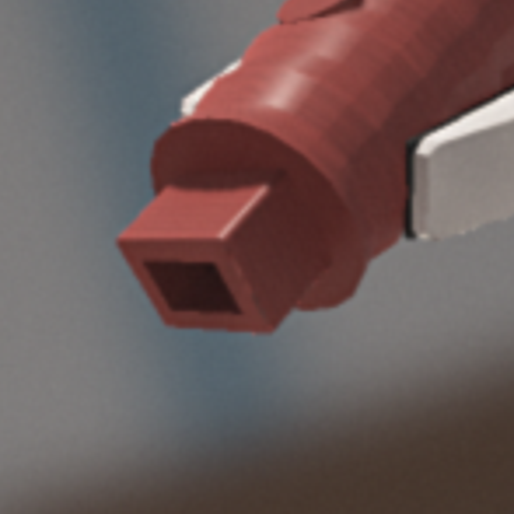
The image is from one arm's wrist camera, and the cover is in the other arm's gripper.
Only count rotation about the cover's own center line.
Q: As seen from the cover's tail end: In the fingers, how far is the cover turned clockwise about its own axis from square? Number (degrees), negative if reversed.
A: 14
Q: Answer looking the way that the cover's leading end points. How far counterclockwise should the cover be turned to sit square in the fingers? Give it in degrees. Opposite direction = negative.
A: 14
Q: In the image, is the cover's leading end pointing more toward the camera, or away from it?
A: toward
